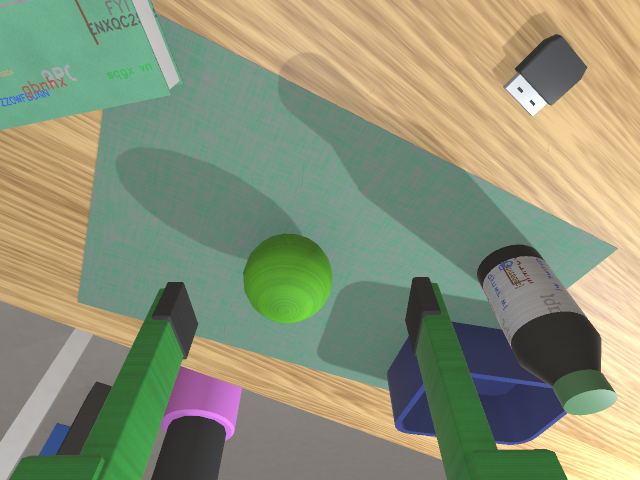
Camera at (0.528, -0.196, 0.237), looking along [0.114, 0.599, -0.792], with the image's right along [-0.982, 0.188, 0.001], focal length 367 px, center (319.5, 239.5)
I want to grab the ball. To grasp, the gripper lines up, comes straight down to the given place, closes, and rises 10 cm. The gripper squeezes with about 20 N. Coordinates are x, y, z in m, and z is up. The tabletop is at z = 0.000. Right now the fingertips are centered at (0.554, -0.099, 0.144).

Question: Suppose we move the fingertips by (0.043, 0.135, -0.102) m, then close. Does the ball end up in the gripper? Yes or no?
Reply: No

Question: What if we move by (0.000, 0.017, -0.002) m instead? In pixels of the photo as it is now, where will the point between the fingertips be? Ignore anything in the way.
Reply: (308, 327)

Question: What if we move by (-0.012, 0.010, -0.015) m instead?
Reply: (334, 286)

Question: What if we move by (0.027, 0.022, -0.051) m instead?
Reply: (261, 265)

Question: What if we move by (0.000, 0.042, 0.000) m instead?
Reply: (320, 366)
